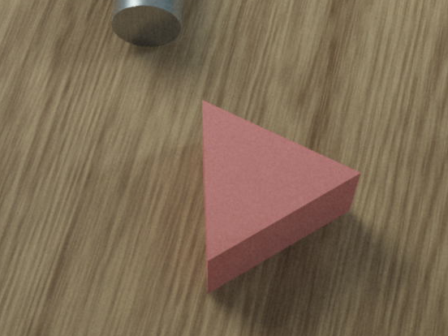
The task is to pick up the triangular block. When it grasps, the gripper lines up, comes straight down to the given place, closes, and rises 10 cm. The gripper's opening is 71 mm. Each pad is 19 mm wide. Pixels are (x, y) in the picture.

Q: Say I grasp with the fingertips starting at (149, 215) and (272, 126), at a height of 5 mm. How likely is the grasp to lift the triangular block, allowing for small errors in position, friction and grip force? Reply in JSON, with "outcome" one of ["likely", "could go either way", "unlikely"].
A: {"outcome": "could go either way"}
